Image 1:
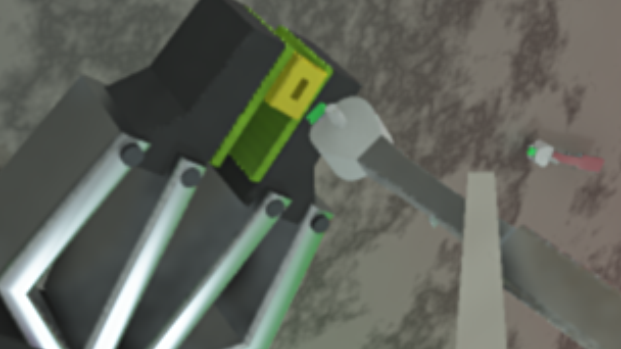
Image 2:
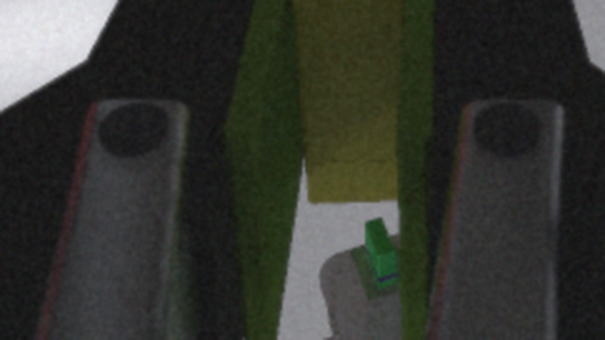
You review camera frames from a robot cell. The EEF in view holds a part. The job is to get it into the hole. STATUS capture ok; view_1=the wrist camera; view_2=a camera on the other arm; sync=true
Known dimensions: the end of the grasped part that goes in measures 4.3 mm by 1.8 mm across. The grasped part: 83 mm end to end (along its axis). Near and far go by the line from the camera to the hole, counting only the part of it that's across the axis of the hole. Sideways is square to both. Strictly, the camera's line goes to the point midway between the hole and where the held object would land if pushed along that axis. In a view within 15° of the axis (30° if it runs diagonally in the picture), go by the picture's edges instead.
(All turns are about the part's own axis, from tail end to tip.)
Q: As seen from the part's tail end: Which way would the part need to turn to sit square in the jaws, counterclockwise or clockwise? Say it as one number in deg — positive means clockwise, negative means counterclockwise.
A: 25

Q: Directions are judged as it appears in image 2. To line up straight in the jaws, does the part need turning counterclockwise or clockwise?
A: Counterclockwise

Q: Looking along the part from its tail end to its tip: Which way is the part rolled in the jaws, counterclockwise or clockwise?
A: Counterclockwise
